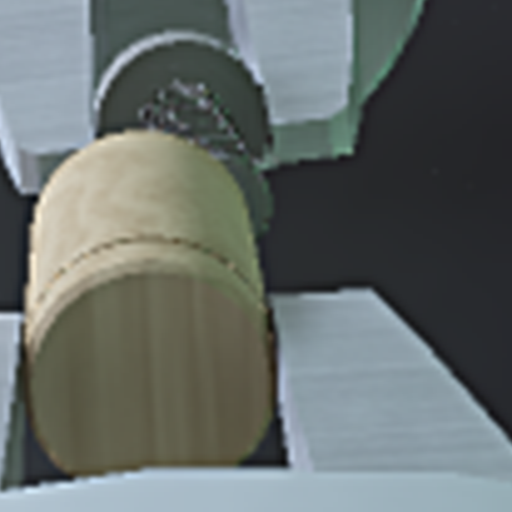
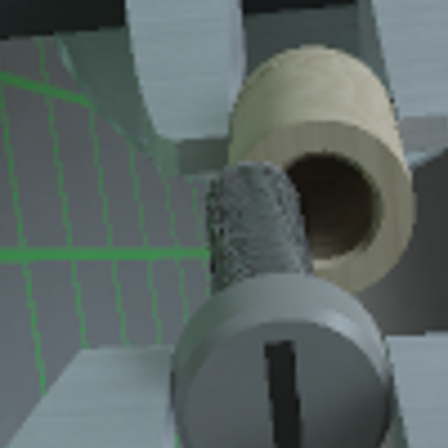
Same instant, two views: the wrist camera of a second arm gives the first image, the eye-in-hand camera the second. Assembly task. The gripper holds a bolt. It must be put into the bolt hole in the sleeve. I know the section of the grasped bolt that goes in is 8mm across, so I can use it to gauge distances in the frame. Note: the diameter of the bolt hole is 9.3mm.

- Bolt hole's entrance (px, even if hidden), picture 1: (141, 235)
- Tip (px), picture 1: (219, 207)
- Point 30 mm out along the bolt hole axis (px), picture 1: (134, 114)
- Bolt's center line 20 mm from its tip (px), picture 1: (193, 150)
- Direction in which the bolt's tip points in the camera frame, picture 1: [0.09, 0.07, -0.99]
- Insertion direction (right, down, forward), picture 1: [0.04, 0.18, -0.98]
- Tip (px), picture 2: (250, 201)
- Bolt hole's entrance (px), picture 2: (321, 210)
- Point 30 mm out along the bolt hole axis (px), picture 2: (335, 345)
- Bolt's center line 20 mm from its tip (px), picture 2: (268, 308)
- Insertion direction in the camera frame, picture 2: [-0.03, -0.19, 0.98]
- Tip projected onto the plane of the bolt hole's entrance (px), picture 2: (250, 199)
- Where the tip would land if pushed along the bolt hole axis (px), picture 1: (220, 209)

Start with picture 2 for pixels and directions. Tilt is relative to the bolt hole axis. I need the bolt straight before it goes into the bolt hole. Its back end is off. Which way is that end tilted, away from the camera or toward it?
Away from the camera.

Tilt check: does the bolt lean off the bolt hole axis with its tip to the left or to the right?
Left

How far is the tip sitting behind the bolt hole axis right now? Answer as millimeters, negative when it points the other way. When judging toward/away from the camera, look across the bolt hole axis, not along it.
-1

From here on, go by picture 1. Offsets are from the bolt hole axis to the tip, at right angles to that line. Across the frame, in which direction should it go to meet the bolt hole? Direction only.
left

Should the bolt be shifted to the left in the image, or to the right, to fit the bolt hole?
It should be shifted to the left.
